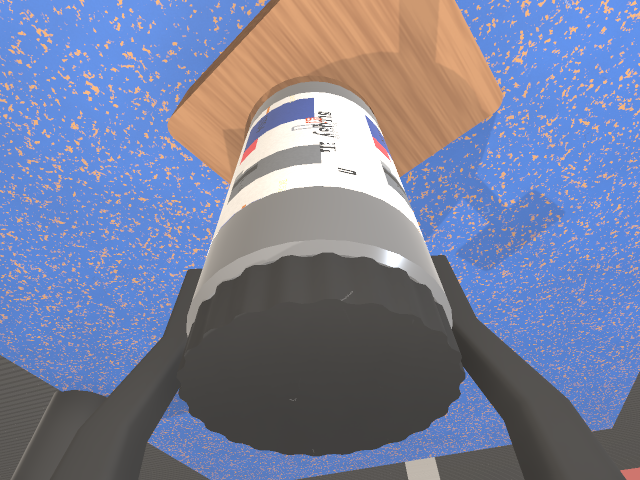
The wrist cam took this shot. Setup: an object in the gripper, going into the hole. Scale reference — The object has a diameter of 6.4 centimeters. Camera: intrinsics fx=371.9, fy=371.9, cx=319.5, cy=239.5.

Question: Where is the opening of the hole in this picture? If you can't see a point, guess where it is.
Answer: (312, 145)
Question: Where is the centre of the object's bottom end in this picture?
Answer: (314, 150)
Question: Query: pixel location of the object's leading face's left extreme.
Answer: (252, 153)
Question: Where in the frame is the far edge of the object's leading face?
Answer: (318, 203)
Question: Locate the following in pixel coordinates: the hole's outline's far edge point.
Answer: (315, 200)
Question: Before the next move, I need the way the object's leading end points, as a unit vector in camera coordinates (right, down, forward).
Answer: [-0.02, -0.62, 0.79]
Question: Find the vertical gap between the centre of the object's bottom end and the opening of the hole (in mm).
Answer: 3.0
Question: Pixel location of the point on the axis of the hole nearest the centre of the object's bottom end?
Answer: (312, 148)
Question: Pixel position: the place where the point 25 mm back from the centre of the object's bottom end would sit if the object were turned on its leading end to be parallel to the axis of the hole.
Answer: (316, 177)
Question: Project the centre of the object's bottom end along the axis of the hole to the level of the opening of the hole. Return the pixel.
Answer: (314, 147)
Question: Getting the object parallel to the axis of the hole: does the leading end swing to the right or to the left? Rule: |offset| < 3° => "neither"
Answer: neither
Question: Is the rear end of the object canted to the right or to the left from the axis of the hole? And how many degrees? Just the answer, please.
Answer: 1° left
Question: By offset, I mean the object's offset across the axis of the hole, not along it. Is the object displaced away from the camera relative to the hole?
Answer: Yes
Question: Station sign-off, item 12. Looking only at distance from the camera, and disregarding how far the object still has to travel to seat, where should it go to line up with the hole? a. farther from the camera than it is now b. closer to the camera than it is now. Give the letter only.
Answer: b
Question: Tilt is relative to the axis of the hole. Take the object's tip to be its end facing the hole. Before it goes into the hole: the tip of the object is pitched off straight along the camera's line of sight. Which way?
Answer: Away from the lens
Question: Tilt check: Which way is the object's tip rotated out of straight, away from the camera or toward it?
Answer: The tip is rotated 3° away from the camera.
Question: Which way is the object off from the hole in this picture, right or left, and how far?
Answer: Right, 1.0 mm
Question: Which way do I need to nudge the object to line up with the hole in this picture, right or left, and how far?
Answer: Left, 1.0 mm
